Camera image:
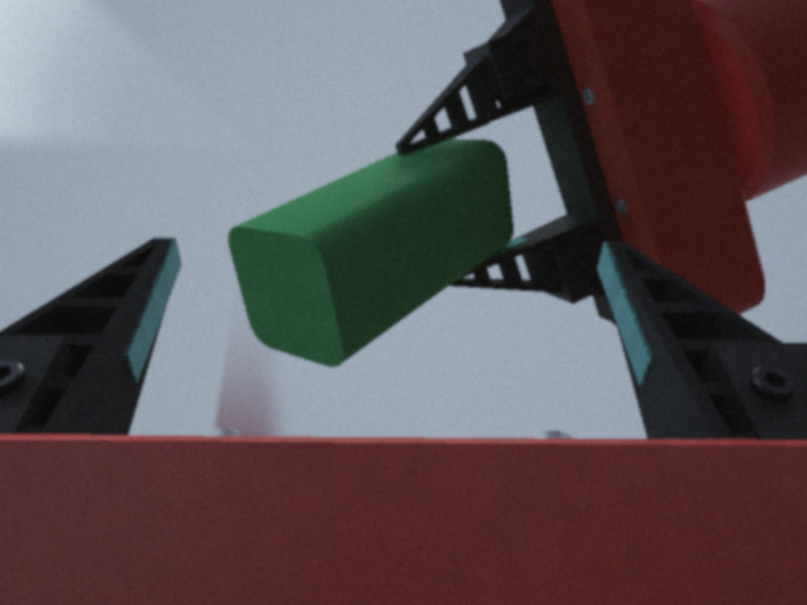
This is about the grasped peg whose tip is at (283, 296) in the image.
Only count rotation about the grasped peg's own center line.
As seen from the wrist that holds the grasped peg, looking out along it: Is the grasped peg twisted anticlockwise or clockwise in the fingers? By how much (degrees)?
14° anticlockwise
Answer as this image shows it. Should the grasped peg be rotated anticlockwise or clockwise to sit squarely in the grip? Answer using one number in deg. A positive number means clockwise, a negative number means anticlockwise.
-14
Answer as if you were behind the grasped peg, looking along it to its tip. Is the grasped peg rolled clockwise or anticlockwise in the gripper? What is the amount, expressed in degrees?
14° anticlockwise
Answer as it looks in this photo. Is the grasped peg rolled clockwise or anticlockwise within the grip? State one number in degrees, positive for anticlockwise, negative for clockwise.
-14
